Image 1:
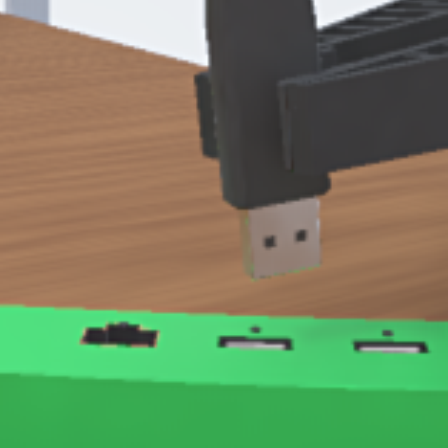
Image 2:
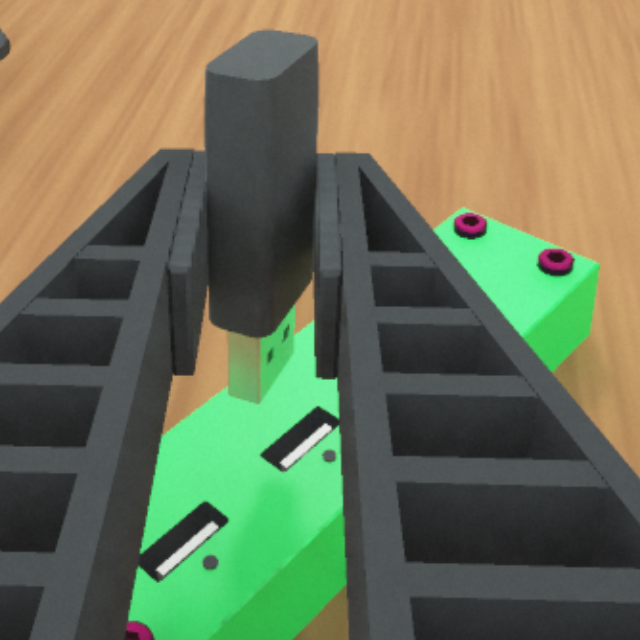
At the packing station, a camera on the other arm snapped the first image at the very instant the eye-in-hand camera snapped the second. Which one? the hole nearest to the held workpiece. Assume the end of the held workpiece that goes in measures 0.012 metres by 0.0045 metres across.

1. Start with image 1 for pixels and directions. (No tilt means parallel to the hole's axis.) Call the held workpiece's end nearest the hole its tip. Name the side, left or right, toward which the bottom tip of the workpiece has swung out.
right
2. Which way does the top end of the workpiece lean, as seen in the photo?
Left
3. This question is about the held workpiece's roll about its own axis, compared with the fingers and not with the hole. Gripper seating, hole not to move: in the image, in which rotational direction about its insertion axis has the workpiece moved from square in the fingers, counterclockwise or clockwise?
Clockwise
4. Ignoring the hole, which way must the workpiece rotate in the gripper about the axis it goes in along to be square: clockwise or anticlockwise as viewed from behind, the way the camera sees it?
anticlockwise
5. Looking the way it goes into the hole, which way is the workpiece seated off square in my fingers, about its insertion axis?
Clockwise
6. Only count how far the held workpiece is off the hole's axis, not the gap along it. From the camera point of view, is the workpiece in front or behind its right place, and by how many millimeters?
In front, 2 mm
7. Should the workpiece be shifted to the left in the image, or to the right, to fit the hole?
It should be shifted to the left.
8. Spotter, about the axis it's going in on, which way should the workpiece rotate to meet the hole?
Clockwise
